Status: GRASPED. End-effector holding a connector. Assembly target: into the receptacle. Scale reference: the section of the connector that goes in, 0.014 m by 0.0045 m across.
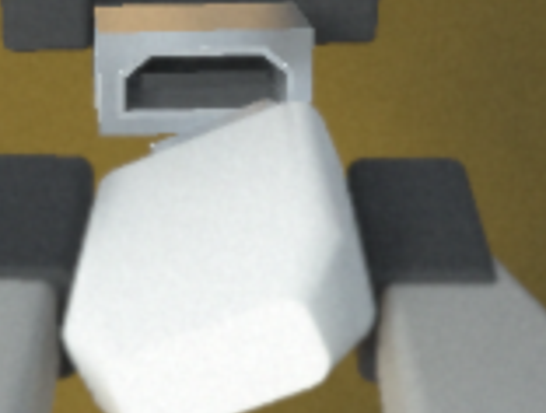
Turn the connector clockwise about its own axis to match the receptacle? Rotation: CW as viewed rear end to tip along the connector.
Yes

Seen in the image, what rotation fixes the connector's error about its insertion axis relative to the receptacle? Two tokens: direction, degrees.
clockwise 23

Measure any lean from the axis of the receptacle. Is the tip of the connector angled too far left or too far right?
Too far right

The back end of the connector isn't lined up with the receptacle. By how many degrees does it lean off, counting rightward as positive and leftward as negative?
-6°

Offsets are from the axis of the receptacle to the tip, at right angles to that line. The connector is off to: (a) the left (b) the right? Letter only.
a

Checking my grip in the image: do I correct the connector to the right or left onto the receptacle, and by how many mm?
Right, 0.7 mm

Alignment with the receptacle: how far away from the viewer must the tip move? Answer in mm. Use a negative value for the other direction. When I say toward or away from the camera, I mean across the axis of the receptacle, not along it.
-1.8

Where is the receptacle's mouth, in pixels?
(205, 82)

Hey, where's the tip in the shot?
(219, 145)

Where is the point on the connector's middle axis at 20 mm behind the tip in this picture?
(219, 240)

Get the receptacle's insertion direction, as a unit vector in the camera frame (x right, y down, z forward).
[-0.09, -0.36, 0.93]

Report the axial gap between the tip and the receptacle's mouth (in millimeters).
11.5

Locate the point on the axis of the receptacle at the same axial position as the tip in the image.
(221, 122)

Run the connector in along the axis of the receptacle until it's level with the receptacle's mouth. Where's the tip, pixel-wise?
(205, 103)
